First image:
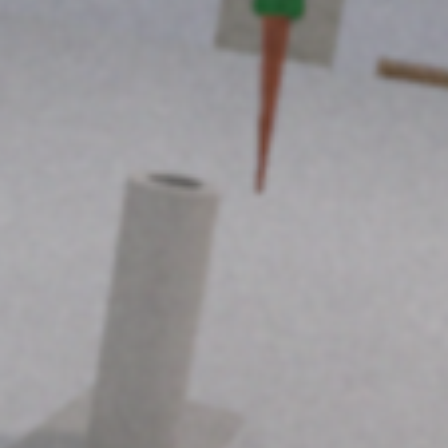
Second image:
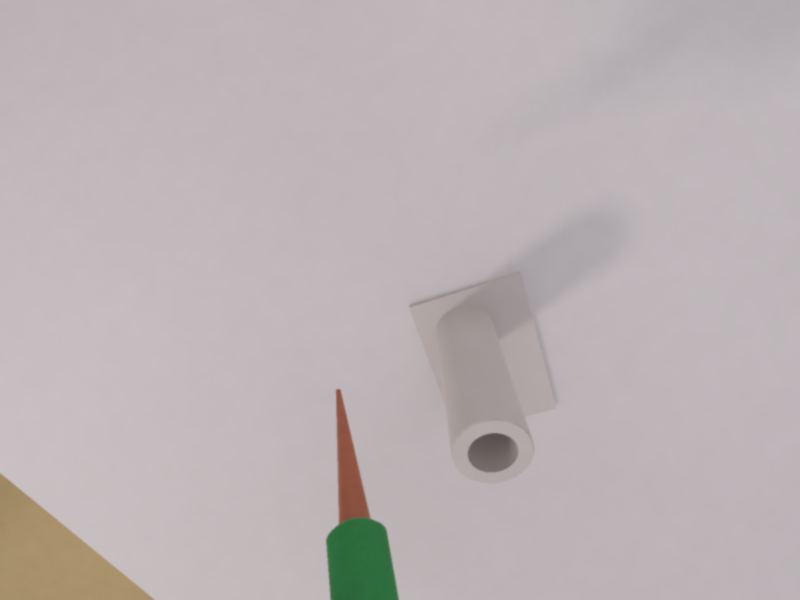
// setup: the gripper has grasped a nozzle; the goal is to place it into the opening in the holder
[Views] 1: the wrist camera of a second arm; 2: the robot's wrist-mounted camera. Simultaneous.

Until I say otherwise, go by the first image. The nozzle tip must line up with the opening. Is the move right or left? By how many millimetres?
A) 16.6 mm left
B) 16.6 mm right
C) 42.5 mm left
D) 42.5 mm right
A
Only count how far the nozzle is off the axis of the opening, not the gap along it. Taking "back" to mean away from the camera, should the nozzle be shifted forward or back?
back
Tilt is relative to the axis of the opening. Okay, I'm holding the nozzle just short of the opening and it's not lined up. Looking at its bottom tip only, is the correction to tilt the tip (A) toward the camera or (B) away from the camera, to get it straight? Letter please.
B
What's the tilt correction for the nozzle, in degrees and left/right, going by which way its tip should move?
3° left
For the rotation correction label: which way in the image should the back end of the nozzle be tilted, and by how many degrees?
Right, 3°
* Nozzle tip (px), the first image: (258, 193)
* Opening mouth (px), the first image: (174, 181)
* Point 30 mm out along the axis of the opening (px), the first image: (197, 41)
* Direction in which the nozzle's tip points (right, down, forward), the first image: [-0.10, 0.99, -0.09]
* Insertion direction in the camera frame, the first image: [-0.17, 0.97, 0.15]
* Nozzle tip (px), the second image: (338, 390)
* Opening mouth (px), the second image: (492, 453)
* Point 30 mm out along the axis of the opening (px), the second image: (517, 559)
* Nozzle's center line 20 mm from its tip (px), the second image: (348, 467)
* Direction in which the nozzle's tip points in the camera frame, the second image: [-0.17, -0.57, 0.80]
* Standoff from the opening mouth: 7.7 mm
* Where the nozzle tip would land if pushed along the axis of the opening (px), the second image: (341, 371)
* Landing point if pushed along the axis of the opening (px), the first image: (251, 233)
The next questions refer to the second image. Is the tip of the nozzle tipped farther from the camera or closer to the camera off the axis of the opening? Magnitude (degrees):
10° closer
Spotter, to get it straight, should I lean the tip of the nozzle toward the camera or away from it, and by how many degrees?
Away from the camera, 10°
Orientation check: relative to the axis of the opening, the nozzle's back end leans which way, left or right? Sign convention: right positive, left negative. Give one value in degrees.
10
